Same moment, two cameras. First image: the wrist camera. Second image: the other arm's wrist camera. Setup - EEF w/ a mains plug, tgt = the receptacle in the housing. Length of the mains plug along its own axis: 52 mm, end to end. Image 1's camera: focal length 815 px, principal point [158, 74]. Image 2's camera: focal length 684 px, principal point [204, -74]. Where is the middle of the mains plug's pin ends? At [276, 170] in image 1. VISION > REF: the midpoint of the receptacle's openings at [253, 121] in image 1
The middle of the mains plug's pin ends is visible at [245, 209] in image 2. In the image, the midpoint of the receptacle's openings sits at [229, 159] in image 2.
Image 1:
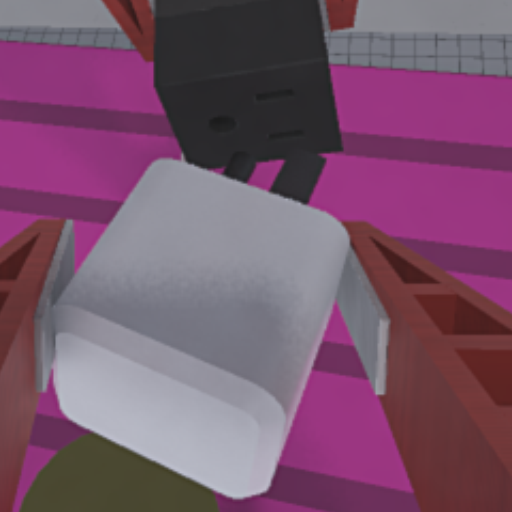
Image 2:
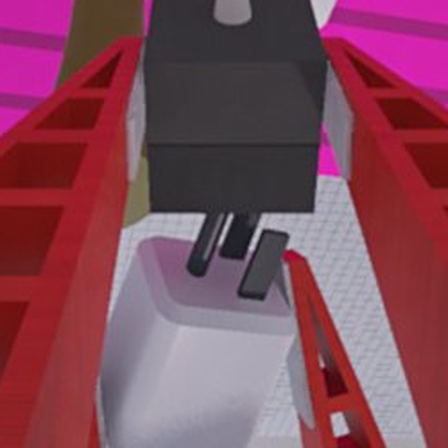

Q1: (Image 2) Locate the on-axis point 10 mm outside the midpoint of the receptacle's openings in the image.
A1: [228, 195]

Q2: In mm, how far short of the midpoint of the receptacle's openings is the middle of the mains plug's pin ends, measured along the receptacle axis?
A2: 12.7 mm

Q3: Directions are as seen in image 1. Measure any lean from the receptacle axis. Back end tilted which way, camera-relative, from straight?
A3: Toward the camera.

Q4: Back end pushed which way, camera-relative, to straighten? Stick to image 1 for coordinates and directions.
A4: Away from the camera.

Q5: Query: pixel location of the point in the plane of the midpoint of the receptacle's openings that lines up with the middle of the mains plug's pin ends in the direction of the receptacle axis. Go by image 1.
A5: [270, 114]

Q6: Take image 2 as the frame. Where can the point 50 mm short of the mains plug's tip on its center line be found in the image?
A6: [166, 407]

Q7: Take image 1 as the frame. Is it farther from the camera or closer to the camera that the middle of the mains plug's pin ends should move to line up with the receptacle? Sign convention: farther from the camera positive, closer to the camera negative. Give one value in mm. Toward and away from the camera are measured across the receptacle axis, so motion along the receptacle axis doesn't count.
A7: 1.8

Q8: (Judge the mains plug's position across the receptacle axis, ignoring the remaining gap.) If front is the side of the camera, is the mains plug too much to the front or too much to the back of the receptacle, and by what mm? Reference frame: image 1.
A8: Too much to the front, 1.8 mm.

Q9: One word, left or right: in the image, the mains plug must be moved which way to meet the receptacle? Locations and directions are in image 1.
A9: left

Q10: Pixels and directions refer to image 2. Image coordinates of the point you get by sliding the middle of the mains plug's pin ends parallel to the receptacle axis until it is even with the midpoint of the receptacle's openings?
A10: [246, 164]

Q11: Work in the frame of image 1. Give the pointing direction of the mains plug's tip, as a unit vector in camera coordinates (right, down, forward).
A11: [0.42, -0.55, 0.72]

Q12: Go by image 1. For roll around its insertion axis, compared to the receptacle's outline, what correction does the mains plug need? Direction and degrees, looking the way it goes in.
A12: Counterclockwise 14.6°

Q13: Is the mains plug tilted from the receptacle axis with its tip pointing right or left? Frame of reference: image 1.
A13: right

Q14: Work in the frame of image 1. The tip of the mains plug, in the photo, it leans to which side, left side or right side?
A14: right

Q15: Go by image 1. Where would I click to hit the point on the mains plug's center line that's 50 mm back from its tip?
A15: [156, 407]

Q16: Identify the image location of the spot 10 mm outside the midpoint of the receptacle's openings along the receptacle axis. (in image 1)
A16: [256, 164]

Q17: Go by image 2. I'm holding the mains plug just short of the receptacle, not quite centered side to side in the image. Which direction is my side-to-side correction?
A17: Leftward.
